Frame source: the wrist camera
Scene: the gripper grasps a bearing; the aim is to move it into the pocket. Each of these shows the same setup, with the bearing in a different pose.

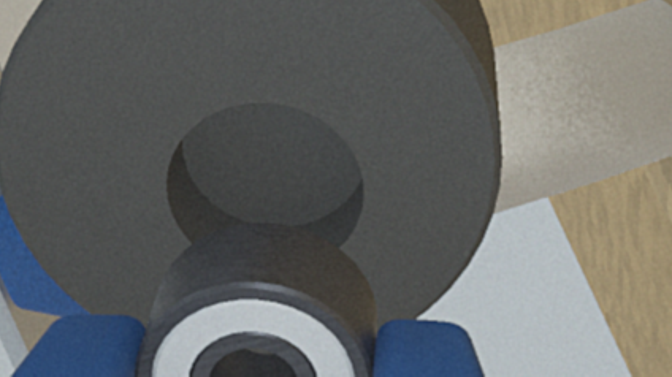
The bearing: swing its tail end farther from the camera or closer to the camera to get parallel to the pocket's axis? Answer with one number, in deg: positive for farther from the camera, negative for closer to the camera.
0

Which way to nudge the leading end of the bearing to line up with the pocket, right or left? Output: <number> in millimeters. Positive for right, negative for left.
-2.2

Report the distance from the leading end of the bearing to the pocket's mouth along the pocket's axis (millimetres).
17.0 mm

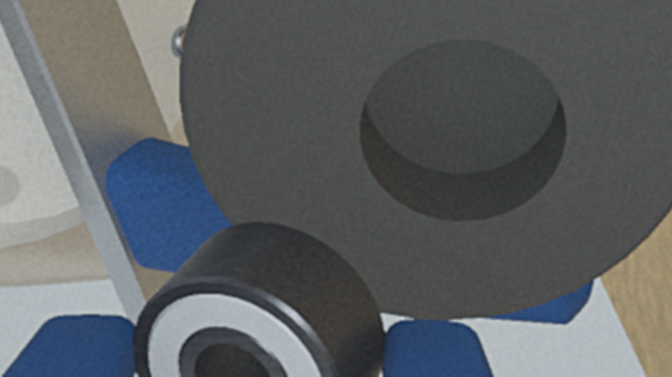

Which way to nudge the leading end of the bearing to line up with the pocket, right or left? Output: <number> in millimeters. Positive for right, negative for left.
+13.0

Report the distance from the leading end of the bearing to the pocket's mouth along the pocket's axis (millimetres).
14.1 mm

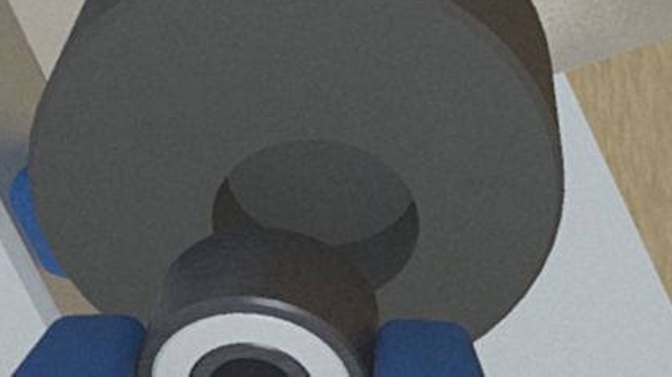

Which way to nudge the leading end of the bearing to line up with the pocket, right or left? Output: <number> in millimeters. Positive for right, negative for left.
+2.6

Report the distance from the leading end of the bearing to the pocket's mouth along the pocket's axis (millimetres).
11.1 mm

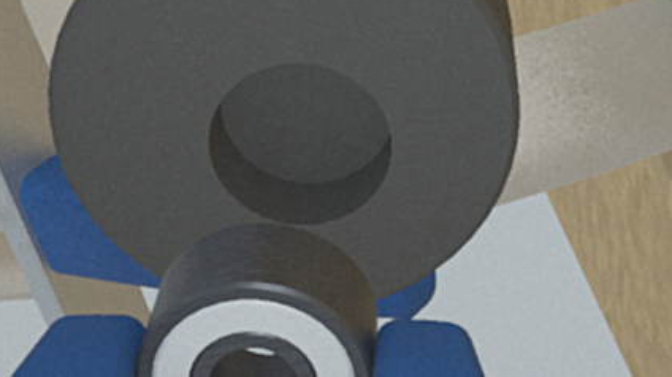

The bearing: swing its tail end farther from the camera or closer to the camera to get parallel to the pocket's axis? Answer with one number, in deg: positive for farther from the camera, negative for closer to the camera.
0

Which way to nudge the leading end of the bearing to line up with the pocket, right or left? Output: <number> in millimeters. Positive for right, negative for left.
0.0

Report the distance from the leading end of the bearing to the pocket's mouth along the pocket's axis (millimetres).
26.8 mm

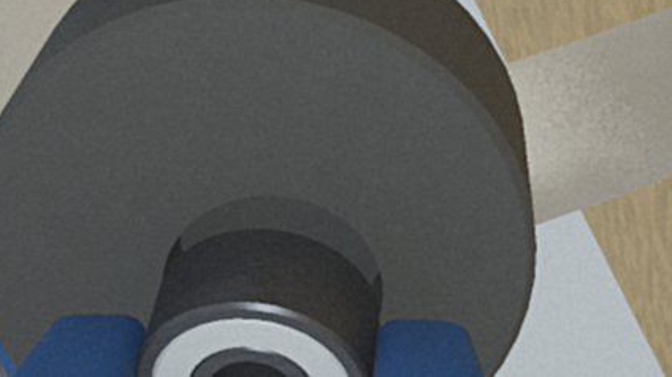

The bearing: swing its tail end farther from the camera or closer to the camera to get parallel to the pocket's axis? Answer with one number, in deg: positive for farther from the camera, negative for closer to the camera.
-9

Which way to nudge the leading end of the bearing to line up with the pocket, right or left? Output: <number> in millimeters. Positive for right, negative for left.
0.0

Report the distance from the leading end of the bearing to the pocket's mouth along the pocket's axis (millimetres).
3.0 mm
